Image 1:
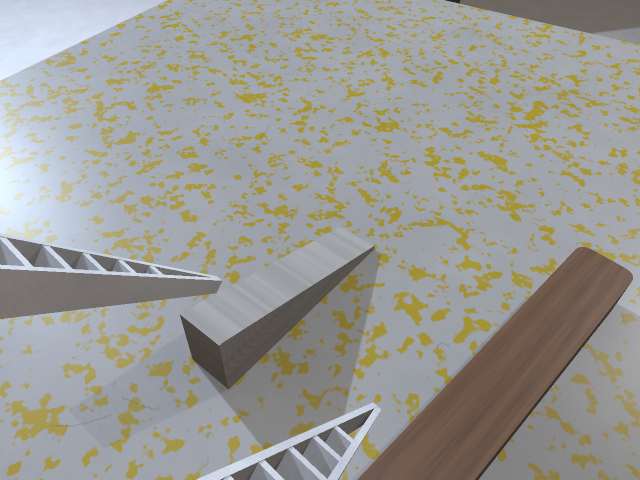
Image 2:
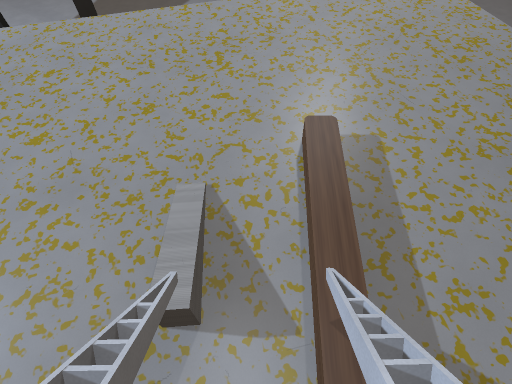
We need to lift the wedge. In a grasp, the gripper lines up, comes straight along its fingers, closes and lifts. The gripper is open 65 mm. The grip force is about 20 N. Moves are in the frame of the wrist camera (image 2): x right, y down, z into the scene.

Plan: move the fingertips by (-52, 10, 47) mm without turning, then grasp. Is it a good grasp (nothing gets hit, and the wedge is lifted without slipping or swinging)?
Yes

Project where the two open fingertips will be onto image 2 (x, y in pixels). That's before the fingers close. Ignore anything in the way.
(110, 271) and (219, 268)

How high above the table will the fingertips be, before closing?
23 mm

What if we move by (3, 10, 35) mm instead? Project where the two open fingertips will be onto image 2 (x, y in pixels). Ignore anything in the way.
(198, 277) and (316, 274)

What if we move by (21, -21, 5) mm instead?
(225, 228) and (368, 224)

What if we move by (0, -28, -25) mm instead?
(159, 217) and (341, 212)

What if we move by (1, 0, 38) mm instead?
(196, 258) and (312, 255)

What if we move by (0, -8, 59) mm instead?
(201, 238) and (304, 235)

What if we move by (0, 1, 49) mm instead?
(198, 255) and (307, 252)

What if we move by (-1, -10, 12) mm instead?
(181, 249) and (317, 246)
